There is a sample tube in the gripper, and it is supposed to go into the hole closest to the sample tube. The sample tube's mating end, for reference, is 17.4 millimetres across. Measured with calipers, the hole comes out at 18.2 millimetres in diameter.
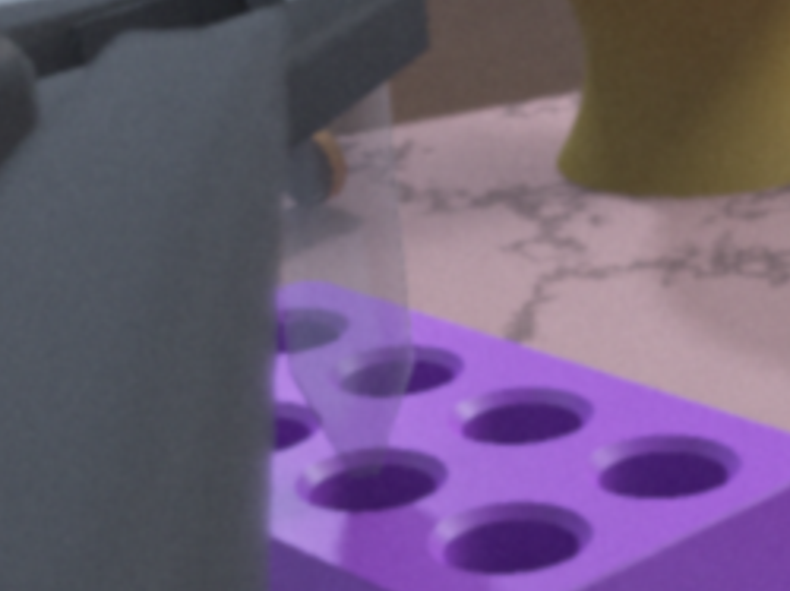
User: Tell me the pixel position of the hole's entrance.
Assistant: (371, 479)

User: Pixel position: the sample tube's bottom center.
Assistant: (363, 472)

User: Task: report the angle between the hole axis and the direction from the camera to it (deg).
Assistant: 66°

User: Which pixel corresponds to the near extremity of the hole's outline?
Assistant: (374, 506)

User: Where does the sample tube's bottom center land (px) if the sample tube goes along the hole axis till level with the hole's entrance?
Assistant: (364, 483)

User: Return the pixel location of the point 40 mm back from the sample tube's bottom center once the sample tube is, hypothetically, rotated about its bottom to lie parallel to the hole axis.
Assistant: (335, 200)

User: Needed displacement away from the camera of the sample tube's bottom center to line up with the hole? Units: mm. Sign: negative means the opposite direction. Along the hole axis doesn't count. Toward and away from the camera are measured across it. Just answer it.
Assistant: 1

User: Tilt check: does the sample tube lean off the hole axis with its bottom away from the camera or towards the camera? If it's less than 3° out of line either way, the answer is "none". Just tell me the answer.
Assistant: Towards

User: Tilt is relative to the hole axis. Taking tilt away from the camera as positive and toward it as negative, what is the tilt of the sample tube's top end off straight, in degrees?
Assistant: +7°

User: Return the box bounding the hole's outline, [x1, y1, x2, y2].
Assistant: [307, 452, 435, 507]

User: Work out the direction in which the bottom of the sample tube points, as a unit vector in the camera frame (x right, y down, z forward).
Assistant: [0.10, 0.96, 0.26]

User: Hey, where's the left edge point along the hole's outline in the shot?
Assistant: (307, 485)
